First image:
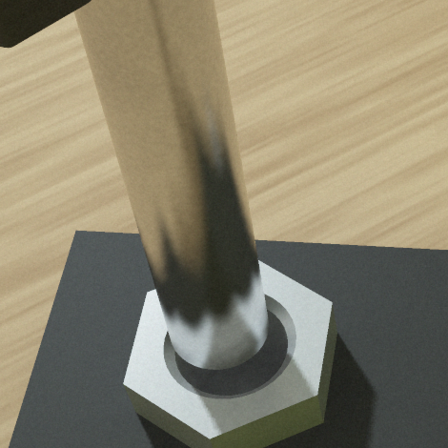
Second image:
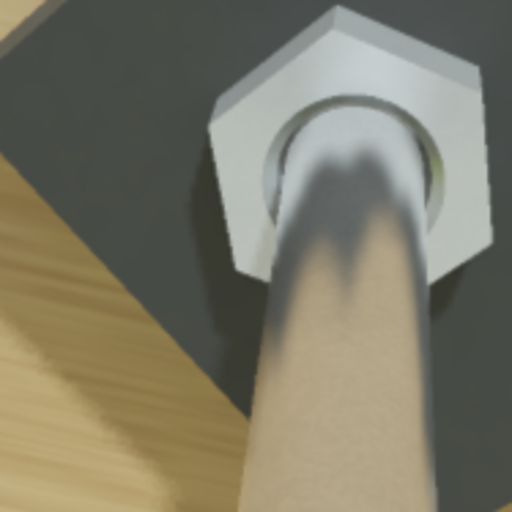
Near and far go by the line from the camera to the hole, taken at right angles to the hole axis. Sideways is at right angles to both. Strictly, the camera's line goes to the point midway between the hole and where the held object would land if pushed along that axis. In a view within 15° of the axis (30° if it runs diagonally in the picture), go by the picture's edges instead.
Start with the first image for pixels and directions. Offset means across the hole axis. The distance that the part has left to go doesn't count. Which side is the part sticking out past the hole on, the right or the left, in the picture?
left
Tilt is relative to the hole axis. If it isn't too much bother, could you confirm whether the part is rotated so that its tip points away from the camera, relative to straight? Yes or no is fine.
Yes
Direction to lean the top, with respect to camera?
Away from the camera.
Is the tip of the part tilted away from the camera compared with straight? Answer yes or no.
yes
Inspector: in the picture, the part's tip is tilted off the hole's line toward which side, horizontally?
Left
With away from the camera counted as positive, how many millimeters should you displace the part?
-2.2 mm
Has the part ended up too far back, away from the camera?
Yes
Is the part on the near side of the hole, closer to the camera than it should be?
No
